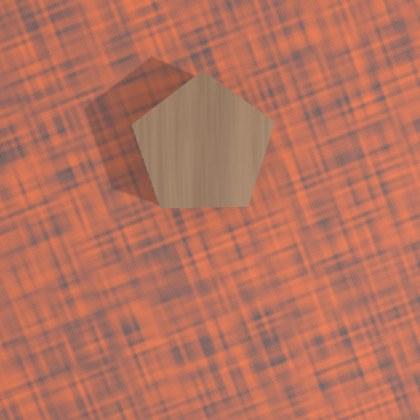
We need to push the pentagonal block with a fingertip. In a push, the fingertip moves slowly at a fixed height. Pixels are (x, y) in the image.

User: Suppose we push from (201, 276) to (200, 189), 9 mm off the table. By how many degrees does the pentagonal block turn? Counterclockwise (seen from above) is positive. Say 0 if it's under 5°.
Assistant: 0
